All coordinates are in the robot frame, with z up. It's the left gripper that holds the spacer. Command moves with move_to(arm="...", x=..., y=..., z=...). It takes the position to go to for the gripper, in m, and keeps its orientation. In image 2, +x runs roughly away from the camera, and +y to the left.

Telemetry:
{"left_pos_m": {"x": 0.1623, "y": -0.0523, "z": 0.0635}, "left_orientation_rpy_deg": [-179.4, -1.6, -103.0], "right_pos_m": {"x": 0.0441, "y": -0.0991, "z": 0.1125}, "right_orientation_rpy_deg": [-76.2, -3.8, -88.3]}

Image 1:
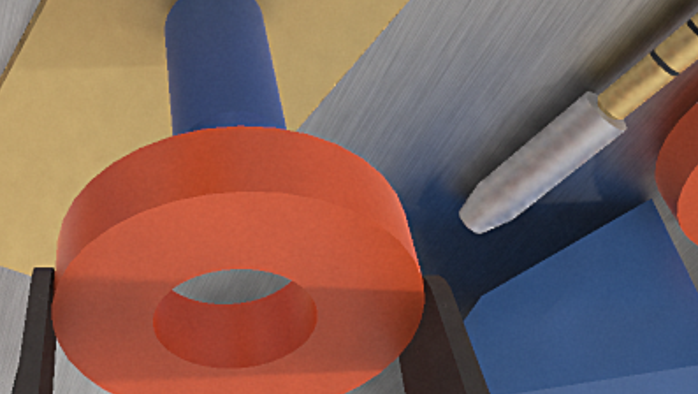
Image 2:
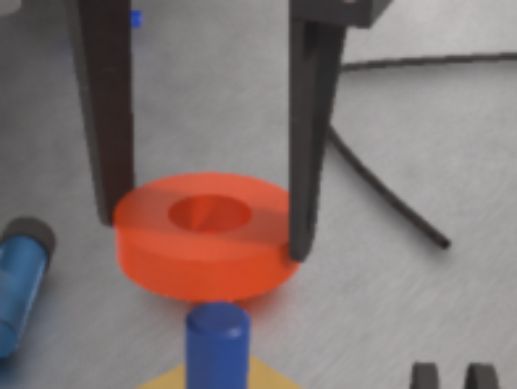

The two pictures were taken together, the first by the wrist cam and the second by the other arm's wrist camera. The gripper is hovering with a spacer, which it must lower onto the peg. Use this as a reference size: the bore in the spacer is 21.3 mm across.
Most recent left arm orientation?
[-179.4, -1.6, -103.0]
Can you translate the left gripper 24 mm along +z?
move_to(arm="left", x=0.1623, y=-0.0523, z=0.0875)
